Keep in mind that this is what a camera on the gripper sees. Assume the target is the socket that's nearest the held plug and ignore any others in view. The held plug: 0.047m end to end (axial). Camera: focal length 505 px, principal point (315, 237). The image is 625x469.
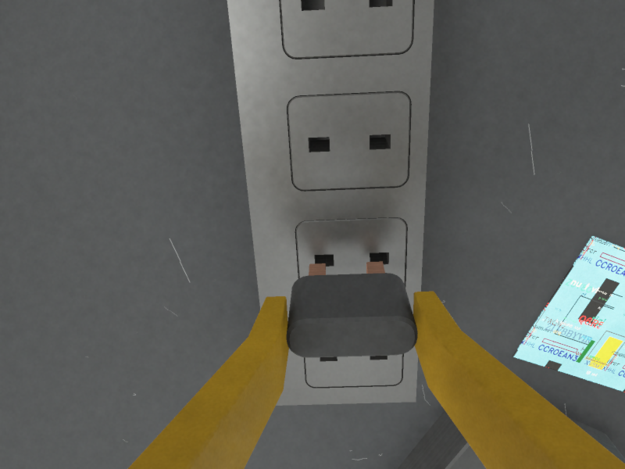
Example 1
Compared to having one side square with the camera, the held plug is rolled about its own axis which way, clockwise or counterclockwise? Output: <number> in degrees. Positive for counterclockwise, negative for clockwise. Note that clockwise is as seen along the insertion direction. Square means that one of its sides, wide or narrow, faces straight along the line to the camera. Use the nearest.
-2.9
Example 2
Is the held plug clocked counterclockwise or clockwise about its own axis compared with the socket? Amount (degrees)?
0.0°
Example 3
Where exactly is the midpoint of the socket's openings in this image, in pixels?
(351, 259)
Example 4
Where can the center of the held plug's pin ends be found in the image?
(345, 266)
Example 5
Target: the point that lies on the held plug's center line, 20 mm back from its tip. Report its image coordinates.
(348, 293)
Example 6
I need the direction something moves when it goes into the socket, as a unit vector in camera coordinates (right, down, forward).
[0.01, -0.41, 0.91]
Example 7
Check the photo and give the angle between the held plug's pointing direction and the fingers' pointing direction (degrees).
6.8°
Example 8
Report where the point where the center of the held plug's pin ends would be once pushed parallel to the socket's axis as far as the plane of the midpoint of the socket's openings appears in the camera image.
(345, 259)
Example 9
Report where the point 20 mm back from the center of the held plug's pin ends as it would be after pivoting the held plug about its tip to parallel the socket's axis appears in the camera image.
(348, 293)
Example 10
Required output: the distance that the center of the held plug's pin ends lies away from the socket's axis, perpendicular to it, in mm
3 mm
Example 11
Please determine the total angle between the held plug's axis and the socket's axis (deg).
0.1°
